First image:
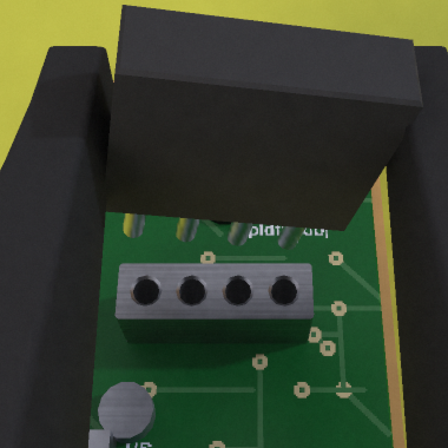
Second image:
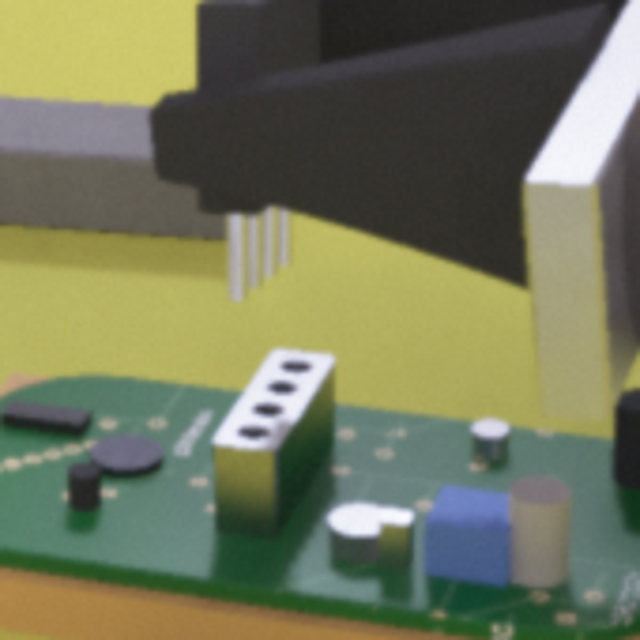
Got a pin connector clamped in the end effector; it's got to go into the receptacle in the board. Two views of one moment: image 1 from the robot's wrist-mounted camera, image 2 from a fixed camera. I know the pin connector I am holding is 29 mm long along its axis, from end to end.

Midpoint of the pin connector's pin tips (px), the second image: [261, 280]
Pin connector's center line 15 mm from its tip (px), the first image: [238, 155]
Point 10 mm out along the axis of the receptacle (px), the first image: [211, 256]
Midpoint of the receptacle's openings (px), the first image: [215, 290]
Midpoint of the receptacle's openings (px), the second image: [275, 398]
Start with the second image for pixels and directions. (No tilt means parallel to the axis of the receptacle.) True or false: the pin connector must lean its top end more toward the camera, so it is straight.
True
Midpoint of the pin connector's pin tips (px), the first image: [211, 234]
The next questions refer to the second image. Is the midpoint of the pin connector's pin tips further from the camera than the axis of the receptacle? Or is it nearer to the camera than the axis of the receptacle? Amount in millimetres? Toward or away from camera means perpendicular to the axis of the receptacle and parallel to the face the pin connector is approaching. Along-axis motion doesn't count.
0.4 mm further
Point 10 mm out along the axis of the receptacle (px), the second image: [274, 305]
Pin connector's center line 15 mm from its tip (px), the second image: [260, 128]
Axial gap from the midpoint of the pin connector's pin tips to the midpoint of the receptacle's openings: 12.5 mm
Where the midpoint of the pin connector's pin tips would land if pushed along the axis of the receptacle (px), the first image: [215, 279]
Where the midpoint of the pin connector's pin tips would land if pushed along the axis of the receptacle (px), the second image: [262, 396]
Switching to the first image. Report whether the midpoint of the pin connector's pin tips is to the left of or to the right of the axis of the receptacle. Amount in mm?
0.2 mm right
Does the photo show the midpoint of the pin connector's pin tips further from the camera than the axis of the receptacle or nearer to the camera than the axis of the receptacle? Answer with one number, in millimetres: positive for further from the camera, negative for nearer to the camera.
1.3
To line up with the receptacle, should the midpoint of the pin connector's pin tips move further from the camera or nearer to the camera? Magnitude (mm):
1.3 mm nearer
